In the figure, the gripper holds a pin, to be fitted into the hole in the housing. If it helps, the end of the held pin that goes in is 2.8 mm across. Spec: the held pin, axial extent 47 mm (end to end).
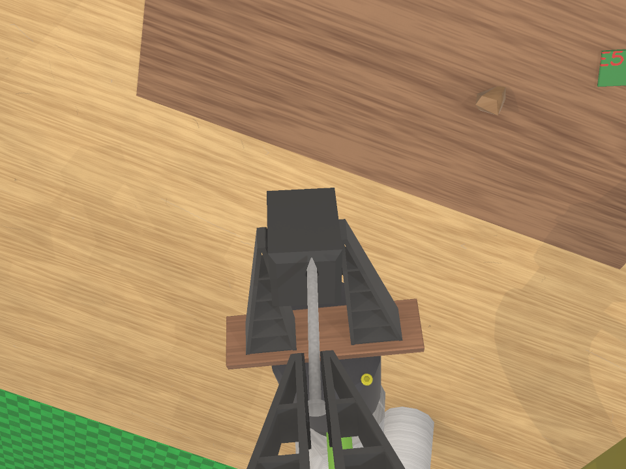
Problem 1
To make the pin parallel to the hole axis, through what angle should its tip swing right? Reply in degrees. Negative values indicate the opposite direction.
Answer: -2

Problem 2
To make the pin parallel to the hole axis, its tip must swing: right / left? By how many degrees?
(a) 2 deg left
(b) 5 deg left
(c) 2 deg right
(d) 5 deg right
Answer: a

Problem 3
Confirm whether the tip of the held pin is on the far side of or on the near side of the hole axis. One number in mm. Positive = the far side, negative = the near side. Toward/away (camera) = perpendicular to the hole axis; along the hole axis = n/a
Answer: -8

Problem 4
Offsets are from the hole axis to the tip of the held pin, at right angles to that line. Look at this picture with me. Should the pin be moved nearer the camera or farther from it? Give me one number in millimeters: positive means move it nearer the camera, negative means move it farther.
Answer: -8 mm

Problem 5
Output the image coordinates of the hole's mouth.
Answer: [312, 274]

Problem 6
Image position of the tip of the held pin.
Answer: [311, 258]

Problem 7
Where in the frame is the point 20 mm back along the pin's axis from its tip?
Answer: [313, 314]

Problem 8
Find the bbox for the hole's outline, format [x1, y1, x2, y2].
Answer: [305, 270, 319, 279]

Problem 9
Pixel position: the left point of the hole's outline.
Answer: [305, 275]

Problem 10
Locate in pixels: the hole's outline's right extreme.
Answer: [319, 274]

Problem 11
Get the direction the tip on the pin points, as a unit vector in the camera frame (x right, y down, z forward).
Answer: [-0.02, -0.71, 0.70]

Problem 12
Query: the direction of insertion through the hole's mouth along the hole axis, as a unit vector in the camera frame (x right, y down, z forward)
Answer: [-0.06, -0.71, 0.70]

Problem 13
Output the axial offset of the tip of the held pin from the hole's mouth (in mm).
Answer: 1

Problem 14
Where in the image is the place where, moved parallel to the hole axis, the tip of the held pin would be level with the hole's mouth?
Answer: [311, 255]
